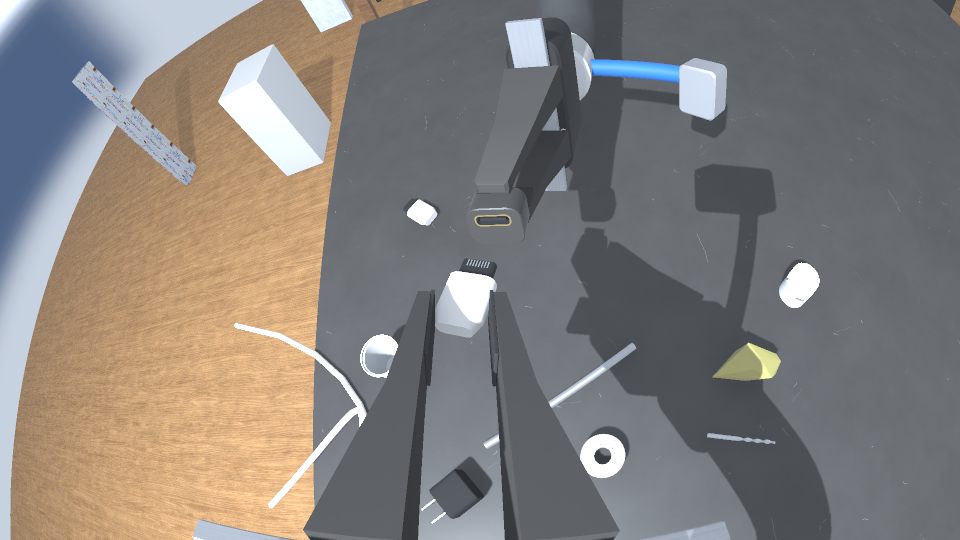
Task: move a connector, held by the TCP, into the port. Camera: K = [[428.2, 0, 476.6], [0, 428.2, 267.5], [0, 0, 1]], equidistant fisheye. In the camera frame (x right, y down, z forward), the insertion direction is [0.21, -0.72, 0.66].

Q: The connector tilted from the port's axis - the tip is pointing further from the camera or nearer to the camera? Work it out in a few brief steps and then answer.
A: Tip at (480, 263)
30 mm back along its center line: (458, 319)
If it were straight, that would be at (464, 317)
The difference has a component of 3.5 px further from the camera
At about 1.4 px/mm, that's 3.5 / 1.4 = 2.5 mm
Its back end leans asin(2.5 / 30) = 5° that way, so its tip points nearer to the camera
Answer: Nearer

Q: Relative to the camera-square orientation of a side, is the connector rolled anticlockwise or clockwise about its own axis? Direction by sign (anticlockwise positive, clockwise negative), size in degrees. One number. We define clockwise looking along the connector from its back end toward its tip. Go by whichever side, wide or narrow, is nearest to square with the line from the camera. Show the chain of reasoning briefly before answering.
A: Across its tip, its midline runs from (464, 261) to (497, 265)
Square to the camera, that would run from (464, 256) to (496, 269)
So it's rolled about 22° anticlockwise
Answer: 22

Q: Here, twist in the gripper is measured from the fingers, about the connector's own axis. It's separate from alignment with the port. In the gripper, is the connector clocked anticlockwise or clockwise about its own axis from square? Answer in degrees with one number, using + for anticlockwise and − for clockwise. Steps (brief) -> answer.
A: Across its tip, its midline runs from (464, 261) to (497, 265)
Square in the fingers, that would run from (463, 258) to (497, 267)
So it's rolled about 11° anticlockwise
Answer: 11

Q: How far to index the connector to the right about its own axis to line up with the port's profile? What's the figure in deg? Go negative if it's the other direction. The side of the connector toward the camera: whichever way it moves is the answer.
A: -5

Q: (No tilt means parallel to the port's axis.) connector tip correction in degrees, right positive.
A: -4

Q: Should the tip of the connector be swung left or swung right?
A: It should be swung left.

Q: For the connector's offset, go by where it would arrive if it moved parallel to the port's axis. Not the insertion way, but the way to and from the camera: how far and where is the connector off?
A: 9.1 mm too far from the camera

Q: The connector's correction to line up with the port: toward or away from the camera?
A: Toward
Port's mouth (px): (492, 220)
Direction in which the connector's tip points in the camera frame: [0.30, -0.75, 0.59]
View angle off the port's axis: 42°
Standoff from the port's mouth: 18.9 mm
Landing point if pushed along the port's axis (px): (488, 234)
